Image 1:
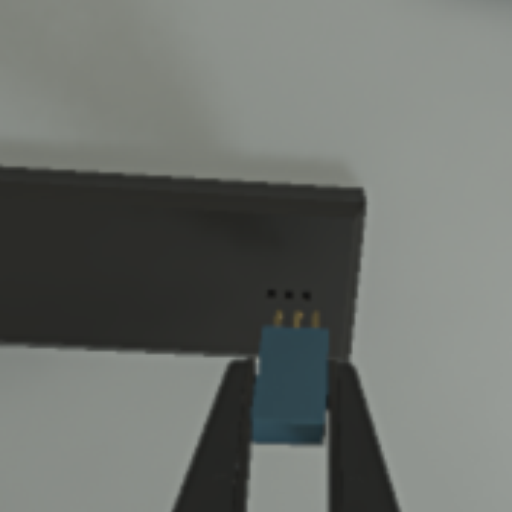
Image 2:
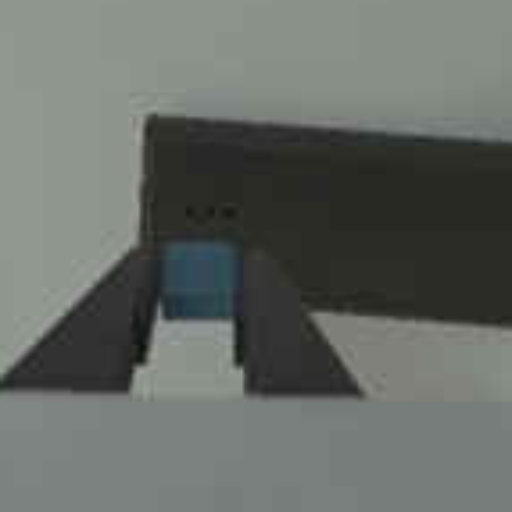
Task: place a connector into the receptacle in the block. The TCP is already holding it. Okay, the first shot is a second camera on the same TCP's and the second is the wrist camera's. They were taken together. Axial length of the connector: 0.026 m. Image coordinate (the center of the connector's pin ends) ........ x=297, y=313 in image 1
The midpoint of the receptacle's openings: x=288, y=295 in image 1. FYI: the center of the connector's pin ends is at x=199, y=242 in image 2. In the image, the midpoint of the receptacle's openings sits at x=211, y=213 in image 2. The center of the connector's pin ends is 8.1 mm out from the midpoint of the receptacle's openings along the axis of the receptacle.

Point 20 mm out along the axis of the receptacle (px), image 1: x=293, y=369
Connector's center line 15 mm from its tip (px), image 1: x=292, y=377
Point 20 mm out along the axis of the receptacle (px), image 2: x=198, y=264
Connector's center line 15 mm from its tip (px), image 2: x=198, y=277
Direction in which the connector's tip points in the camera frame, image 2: [0.01, -0.30, 0.95]
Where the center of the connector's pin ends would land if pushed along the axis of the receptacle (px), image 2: x=204, y=222
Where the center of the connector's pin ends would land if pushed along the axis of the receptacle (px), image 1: x=295, y=286

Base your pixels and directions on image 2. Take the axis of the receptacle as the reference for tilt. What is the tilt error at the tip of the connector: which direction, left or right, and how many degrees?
Left, 3.8°

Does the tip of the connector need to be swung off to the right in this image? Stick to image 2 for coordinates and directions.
Yes.

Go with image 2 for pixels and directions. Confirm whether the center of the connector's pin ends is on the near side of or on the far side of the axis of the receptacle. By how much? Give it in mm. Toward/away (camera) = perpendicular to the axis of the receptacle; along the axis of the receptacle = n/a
1.5 mm to the far side

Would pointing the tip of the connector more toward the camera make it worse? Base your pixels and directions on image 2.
No

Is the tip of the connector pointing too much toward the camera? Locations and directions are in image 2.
No

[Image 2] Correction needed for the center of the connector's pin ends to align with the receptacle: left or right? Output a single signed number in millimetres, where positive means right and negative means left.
+0.6

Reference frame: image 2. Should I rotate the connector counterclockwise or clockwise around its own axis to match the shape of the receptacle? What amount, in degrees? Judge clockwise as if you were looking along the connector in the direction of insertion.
3.3° clockwise

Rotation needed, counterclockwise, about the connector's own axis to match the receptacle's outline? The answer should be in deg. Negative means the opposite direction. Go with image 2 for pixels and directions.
-3.3
